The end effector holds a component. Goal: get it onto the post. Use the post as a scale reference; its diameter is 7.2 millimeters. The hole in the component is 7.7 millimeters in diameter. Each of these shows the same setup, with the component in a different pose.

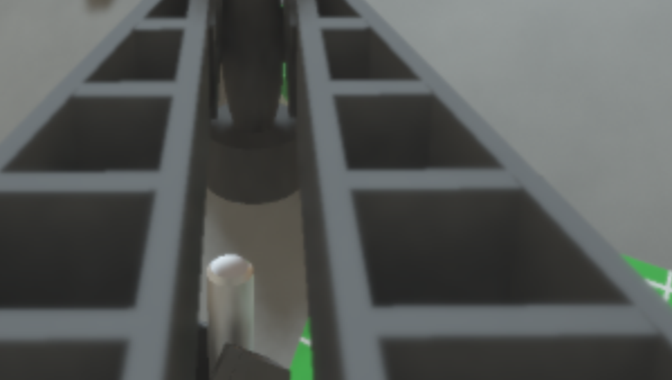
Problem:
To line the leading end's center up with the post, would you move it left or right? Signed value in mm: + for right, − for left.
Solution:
-3.9
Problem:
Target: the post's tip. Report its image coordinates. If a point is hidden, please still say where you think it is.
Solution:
(229, 266)
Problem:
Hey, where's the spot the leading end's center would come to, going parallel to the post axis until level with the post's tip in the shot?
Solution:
(255, 264)

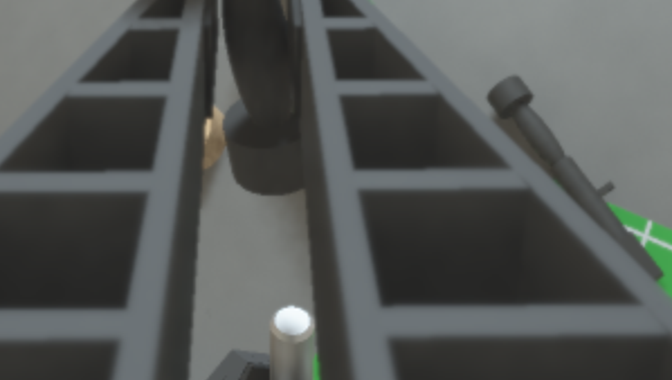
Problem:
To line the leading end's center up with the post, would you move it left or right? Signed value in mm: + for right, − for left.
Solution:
+2.1
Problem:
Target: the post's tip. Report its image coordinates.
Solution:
(292, 320)
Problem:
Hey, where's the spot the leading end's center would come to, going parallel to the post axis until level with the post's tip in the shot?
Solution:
(279, 311)

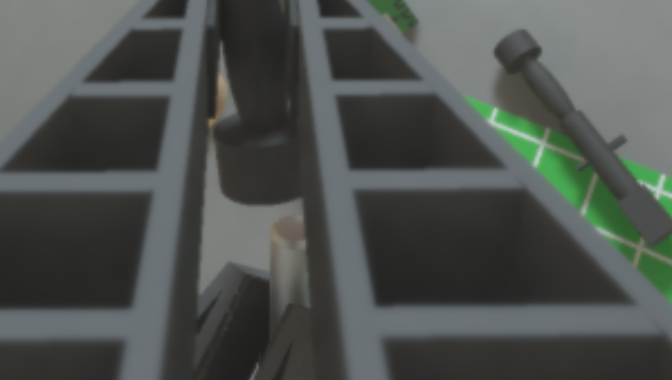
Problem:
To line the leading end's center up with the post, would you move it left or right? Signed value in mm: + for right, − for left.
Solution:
+3.3
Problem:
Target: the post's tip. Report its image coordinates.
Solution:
(293, 228)
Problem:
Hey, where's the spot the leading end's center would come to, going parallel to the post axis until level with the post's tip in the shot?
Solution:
(271, 230)

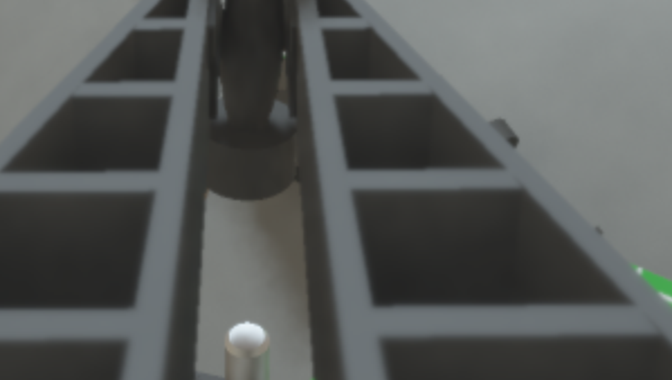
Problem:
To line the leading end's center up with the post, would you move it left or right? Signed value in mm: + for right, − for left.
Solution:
+0.1
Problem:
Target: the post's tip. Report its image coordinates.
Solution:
(246, 336)
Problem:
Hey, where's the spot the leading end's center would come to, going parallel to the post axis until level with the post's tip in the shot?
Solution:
(246, 324)

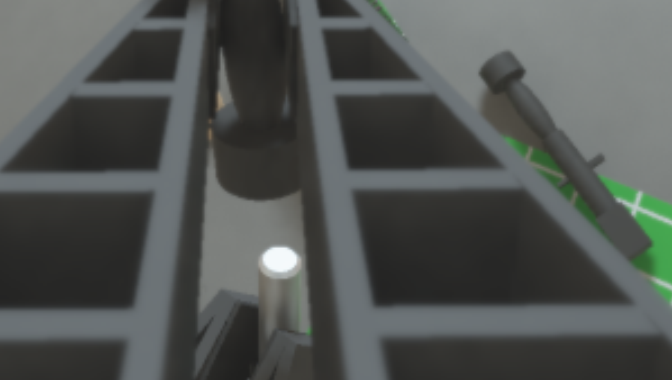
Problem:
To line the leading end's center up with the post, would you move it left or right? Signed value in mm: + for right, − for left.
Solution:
+2.3
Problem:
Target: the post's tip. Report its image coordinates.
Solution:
(280, 259)
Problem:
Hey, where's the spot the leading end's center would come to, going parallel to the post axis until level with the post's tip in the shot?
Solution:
(265, 286)

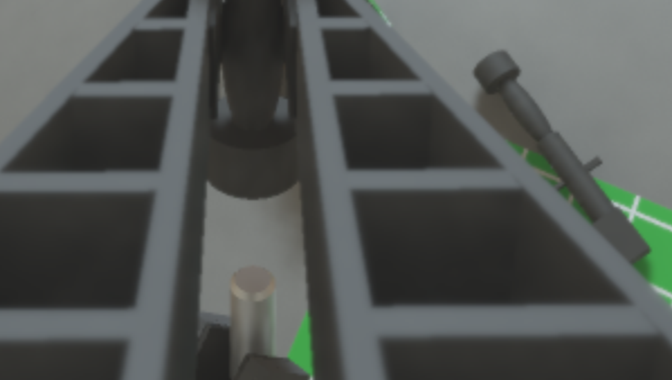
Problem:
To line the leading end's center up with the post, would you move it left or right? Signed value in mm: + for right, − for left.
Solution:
-0.1
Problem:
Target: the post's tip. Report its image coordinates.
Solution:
(252, 279)
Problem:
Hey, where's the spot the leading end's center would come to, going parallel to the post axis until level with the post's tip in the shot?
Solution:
(253, 260)

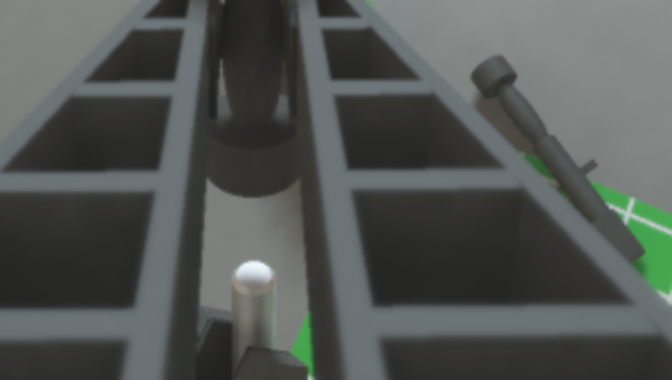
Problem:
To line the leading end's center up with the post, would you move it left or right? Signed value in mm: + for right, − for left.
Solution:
0.0
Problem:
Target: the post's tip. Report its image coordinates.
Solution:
(253, 274)
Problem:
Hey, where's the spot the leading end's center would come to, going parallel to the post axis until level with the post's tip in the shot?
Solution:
(253, 274)

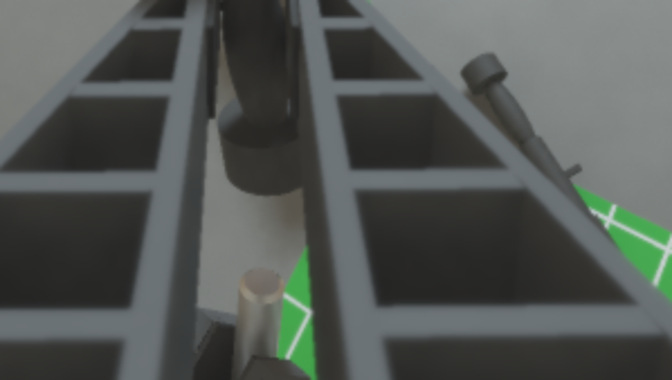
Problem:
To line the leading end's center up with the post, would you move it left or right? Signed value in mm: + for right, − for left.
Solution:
-0.1
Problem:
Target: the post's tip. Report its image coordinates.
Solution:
(262, 281)
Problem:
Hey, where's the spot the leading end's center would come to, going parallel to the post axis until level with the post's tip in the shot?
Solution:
(265, 257)
